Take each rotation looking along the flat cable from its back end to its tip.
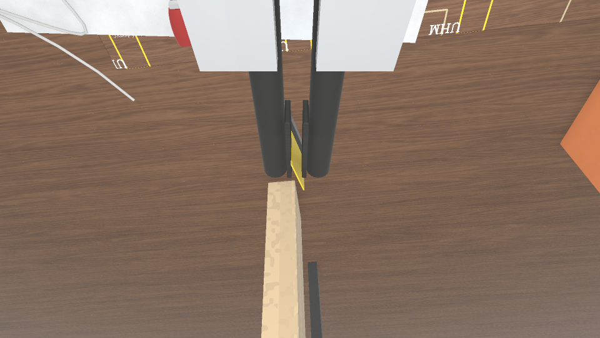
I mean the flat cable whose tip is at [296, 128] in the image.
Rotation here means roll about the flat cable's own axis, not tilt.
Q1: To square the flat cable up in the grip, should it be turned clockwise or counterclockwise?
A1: clockwise
